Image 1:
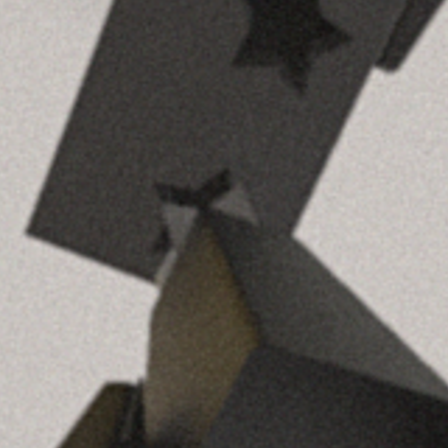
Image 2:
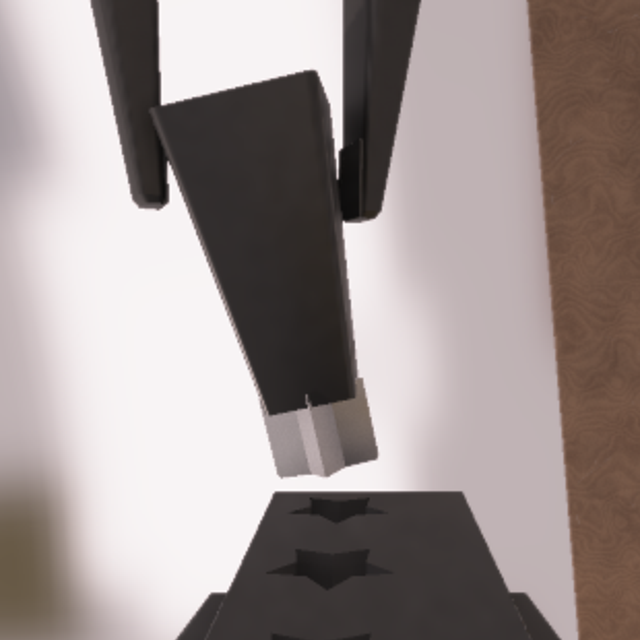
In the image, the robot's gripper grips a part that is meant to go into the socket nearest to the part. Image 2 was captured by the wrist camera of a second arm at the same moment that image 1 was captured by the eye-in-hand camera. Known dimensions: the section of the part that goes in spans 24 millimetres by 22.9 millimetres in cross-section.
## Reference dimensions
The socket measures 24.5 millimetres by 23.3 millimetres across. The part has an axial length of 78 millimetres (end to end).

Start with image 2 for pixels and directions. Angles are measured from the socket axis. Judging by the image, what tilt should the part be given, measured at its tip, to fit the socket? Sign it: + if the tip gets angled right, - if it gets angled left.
-12°
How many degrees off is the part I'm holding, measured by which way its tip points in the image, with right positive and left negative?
12°
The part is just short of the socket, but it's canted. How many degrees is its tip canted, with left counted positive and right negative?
-12°
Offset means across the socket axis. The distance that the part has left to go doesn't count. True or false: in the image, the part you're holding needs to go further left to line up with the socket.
False
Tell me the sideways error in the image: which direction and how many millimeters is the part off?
Left, 1.9 mm
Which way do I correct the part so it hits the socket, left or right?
right
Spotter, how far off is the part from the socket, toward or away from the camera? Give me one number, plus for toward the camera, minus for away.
+1.0 mm
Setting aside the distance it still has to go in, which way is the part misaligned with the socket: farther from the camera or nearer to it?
Nearer
